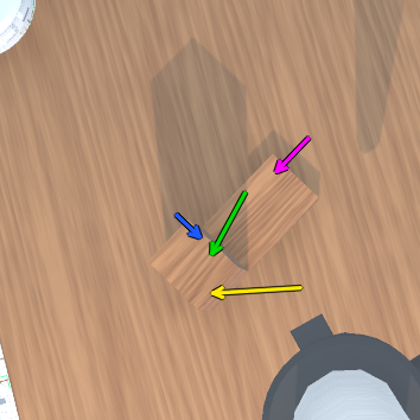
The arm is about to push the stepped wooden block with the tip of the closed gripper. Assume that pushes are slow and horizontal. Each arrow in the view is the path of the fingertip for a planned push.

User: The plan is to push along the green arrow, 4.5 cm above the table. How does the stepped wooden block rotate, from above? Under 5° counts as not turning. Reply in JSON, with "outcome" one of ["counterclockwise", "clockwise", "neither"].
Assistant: {"outcome": "neither"}
